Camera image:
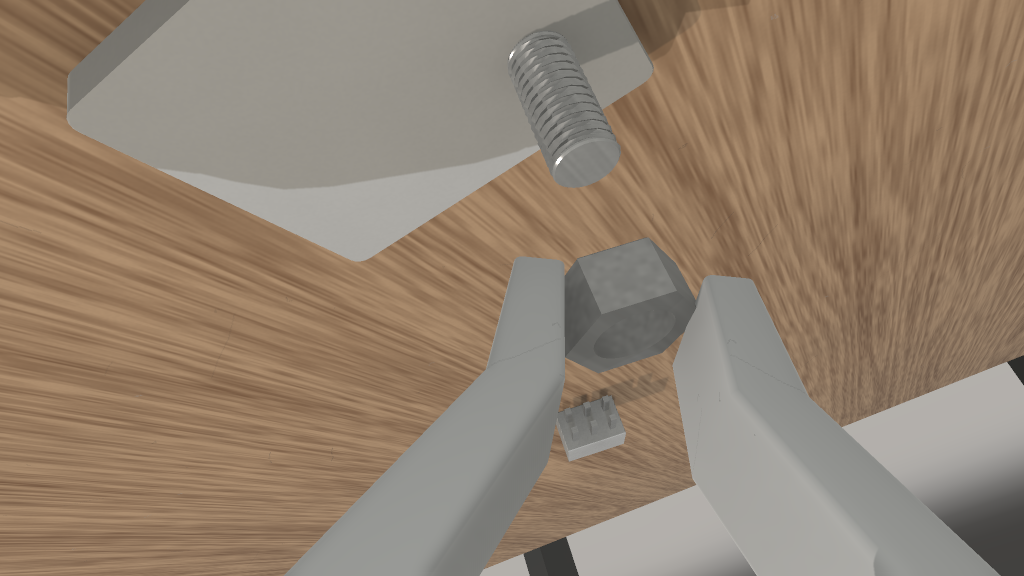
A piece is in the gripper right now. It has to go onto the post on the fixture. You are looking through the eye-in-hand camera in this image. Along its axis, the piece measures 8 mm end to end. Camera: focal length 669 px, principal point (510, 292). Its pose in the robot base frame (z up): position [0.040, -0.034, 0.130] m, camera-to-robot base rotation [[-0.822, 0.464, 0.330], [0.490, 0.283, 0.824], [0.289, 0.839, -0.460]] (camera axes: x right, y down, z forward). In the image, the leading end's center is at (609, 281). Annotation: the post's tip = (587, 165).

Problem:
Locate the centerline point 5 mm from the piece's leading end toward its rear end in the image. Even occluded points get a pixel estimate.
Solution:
(624, 312)
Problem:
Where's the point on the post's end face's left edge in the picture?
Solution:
(554, 180)
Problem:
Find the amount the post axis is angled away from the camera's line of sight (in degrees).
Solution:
55
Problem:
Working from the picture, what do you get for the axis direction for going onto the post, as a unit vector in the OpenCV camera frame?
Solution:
[-0.29, -0.84, 0.46]
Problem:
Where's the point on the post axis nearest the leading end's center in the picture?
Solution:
(626, 251)
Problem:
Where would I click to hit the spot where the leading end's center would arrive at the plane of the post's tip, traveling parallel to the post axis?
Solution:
(574, 198)
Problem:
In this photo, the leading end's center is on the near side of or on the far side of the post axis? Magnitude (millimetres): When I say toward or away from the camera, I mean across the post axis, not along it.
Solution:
6.1 mm to the far side
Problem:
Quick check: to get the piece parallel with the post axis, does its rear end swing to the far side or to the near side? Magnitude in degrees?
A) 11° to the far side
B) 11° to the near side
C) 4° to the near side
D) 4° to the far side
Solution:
D
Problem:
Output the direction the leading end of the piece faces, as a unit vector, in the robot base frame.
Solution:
[0.04, 0.06, -1.00]
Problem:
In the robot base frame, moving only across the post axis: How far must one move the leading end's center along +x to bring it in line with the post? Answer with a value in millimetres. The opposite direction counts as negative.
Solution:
-4.6
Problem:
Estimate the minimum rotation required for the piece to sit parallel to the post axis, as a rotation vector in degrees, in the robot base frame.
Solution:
[-4, 2, 0]
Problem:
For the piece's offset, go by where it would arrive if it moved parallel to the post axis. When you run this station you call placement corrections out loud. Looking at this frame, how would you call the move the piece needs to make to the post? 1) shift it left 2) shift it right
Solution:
2
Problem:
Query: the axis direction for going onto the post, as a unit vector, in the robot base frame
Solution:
[0.00, 0.00, -1.00]
